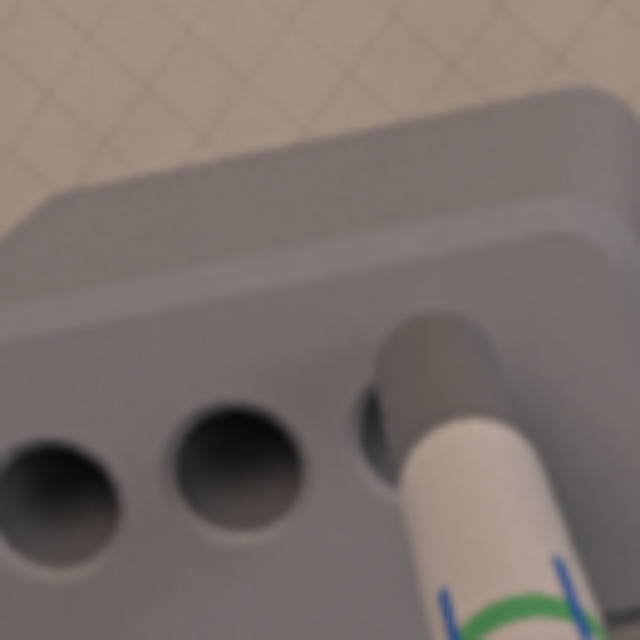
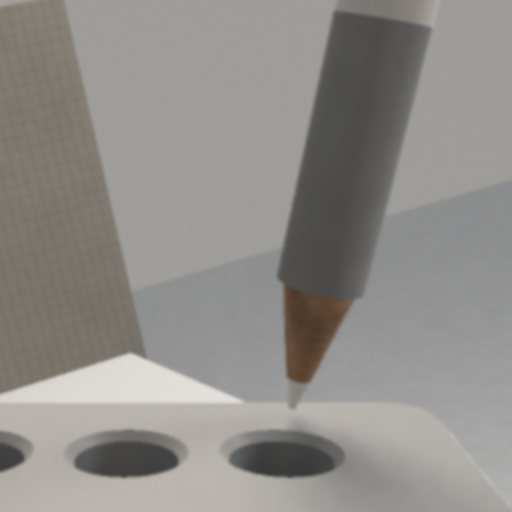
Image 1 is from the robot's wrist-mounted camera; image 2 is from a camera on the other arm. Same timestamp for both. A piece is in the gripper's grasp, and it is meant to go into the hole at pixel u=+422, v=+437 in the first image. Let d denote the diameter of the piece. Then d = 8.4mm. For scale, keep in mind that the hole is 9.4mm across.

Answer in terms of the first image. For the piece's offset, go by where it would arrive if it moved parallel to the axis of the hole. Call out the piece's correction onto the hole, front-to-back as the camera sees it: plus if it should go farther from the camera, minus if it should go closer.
+8.5 mm
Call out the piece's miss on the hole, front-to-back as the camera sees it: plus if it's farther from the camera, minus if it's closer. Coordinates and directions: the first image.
-8.5 mm
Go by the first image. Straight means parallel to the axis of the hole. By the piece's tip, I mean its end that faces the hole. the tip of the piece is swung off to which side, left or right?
left
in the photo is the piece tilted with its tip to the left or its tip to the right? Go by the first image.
left
